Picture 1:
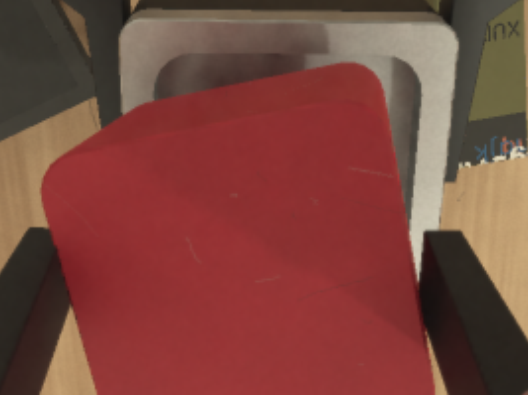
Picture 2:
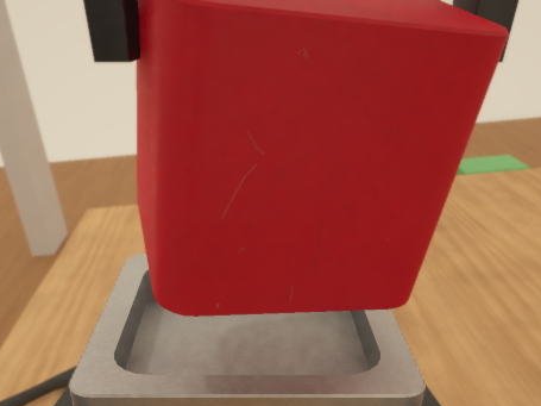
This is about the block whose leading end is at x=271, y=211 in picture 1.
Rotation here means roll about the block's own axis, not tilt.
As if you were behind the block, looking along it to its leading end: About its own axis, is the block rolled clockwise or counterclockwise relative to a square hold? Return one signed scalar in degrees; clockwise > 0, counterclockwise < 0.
-12.9
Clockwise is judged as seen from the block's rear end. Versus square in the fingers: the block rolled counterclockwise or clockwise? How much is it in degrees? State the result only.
Counterclockwise, 12.9°
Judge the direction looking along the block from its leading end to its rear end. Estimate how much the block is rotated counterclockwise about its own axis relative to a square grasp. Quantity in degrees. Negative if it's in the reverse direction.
-12.9
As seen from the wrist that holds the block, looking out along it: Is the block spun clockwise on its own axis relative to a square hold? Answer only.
No
